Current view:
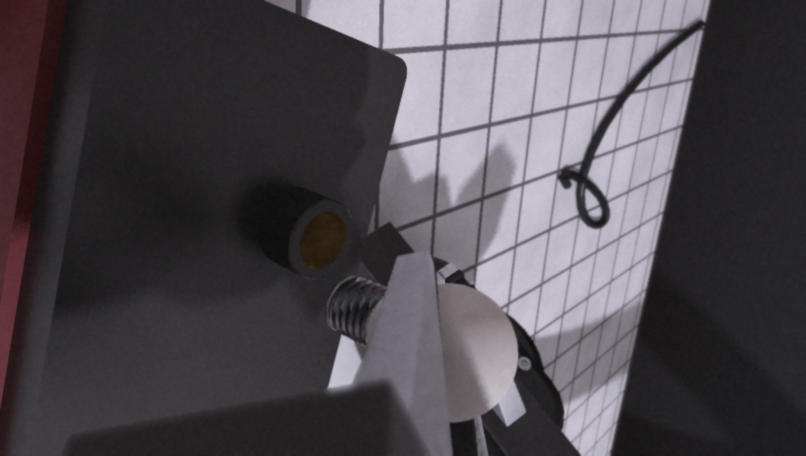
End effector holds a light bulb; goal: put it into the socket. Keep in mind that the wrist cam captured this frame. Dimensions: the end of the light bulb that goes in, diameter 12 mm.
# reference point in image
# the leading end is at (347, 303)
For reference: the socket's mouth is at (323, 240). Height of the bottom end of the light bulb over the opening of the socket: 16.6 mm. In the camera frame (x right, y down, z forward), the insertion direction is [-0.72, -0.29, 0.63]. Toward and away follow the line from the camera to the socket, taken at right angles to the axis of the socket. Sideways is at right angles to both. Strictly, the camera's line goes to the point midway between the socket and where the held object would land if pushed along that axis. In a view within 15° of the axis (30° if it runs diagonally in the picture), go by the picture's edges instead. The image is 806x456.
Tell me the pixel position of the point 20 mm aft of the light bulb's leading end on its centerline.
(422, 338)
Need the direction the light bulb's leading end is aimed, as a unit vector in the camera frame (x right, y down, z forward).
[-0.72, -0.23, 0.66]
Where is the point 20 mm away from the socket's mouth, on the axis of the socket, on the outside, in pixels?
(388, 270)
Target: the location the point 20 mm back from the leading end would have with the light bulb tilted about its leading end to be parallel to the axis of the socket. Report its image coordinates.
(423, 344)
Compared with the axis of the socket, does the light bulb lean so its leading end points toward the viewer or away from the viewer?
Away
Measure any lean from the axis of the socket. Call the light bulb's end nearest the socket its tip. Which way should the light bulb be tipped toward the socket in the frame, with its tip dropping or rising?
rising
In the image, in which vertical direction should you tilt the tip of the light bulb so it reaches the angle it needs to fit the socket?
Up
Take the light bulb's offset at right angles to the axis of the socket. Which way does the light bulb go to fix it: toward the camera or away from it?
Away from the camera, 3.0 mm.
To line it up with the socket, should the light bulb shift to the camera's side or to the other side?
the other side
